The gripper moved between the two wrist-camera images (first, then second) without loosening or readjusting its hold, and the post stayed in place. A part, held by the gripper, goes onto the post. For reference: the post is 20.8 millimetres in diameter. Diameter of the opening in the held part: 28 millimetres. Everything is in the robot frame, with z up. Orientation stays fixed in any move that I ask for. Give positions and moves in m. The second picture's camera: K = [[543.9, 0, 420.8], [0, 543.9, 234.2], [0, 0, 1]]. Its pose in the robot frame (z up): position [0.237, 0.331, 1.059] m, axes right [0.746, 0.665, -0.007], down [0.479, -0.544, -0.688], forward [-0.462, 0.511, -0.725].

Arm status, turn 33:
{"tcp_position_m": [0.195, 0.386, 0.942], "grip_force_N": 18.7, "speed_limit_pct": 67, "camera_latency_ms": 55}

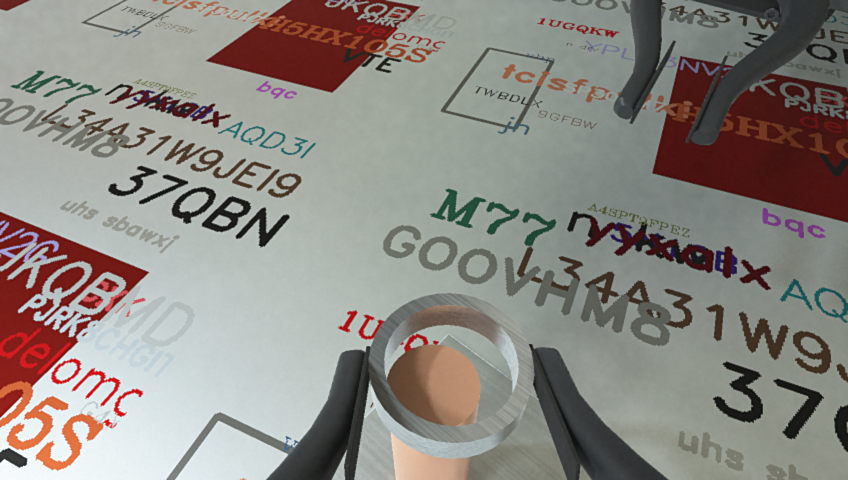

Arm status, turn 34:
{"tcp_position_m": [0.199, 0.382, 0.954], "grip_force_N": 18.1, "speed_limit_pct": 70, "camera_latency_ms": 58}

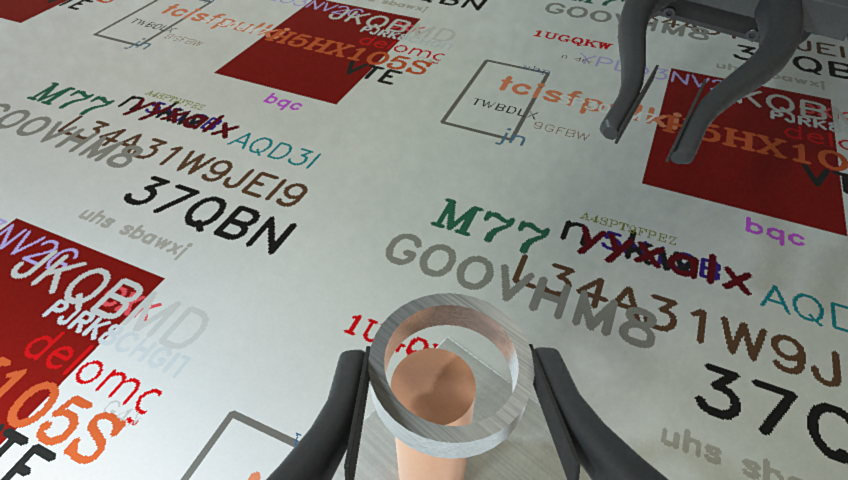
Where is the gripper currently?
[0.199, 0.382, 0.954]
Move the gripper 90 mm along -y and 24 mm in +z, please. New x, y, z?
[0.199, 0.292, 0.978]
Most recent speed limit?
70%
